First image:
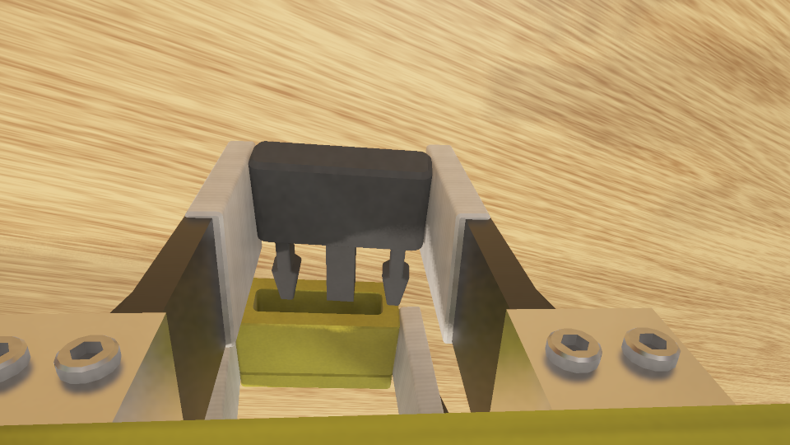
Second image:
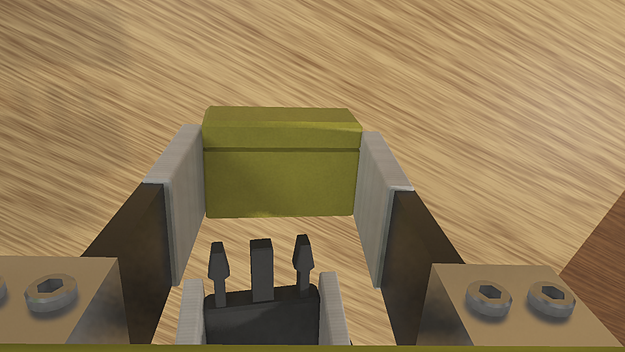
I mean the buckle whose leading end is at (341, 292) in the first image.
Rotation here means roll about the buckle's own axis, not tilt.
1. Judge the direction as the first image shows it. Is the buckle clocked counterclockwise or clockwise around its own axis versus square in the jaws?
clockwise
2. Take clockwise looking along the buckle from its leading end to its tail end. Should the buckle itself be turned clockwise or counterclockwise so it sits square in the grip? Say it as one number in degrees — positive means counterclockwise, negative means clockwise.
-5
